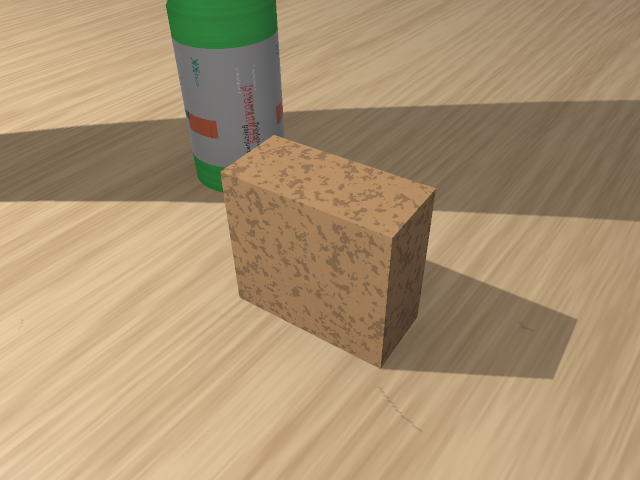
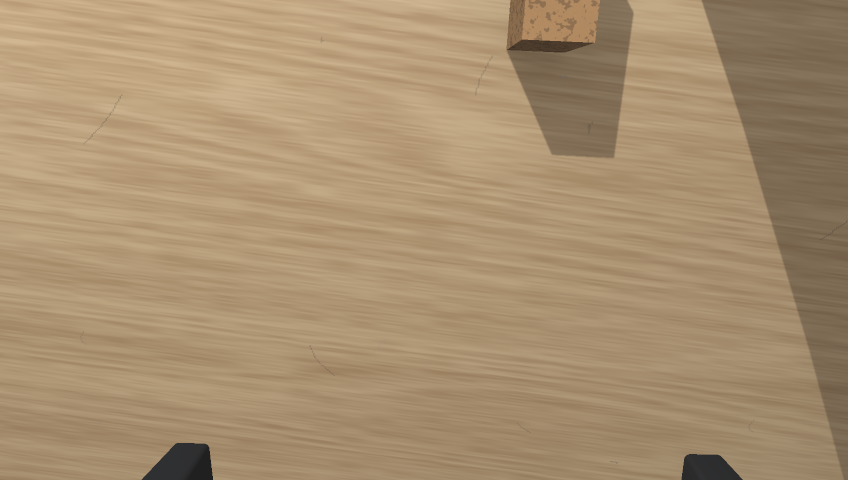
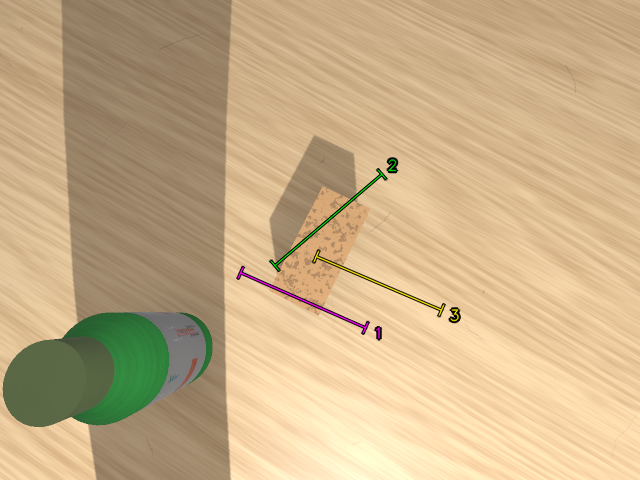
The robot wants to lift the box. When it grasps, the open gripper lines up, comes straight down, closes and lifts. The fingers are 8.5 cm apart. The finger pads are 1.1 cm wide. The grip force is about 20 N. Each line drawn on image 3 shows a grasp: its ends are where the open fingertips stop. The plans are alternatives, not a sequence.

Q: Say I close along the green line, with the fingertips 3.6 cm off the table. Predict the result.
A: It slips out as the fingers close.

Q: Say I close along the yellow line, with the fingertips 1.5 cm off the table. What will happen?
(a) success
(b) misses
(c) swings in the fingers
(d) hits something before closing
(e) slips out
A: d
